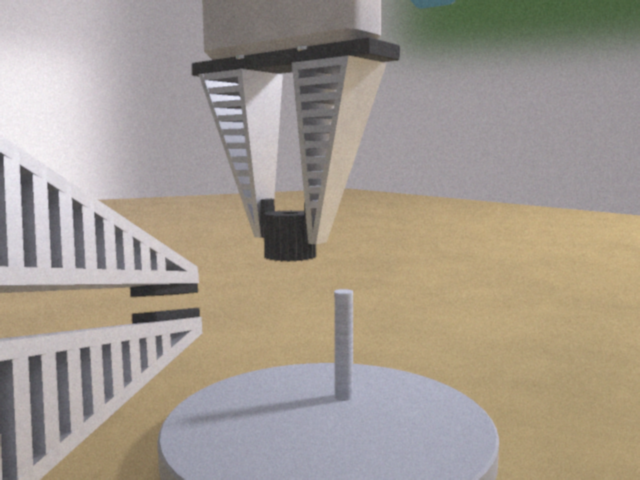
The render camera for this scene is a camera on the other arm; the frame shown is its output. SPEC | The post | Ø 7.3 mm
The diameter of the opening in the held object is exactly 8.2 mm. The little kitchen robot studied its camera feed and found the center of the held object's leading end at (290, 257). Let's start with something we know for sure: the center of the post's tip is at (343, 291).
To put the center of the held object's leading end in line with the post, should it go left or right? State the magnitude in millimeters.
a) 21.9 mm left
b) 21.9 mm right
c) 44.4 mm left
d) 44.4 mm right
b
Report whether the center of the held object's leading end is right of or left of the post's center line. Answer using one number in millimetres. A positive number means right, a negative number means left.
-21.9
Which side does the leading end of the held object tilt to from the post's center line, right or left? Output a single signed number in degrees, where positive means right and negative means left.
0
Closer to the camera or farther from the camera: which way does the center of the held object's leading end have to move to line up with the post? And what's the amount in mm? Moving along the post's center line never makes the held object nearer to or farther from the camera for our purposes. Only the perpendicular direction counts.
closer, 30.1 mm
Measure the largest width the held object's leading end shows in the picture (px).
47 px
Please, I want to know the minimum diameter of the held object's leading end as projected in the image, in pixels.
8 px
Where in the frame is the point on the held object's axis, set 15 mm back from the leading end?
(289, 223)
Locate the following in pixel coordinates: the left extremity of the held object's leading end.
(266, 257)
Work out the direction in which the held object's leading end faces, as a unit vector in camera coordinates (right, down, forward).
[0.01, 0.99, 0.15]
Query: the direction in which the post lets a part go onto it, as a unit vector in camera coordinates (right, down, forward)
[0.01, 0.99, 0.15]
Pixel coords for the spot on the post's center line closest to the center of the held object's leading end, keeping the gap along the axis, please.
(343, 270)
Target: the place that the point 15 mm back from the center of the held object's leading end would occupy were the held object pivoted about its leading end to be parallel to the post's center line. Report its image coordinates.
(289, 223)
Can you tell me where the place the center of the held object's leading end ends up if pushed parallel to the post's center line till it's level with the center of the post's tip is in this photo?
(290, 276)
